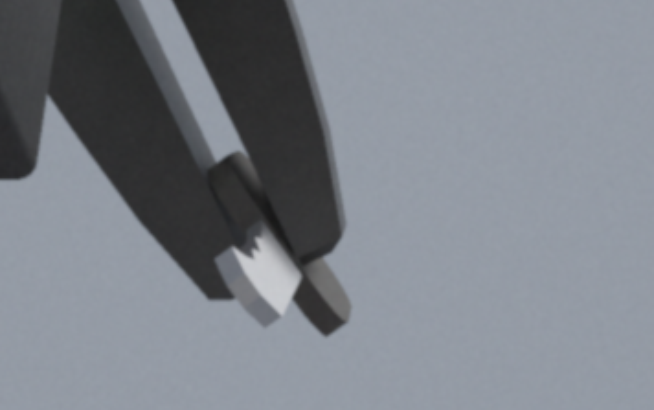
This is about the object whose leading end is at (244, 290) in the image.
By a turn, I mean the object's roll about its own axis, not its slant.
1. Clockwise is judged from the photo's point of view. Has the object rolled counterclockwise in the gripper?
Yes
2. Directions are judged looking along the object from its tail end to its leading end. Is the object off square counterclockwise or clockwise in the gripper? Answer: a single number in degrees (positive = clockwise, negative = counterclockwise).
+10
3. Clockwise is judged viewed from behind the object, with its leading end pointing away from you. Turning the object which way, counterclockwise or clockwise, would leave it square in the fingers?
Counterclockwise
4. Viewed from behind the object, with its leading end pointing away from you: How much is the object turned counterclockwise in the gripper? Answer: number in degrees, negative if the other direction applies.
-10
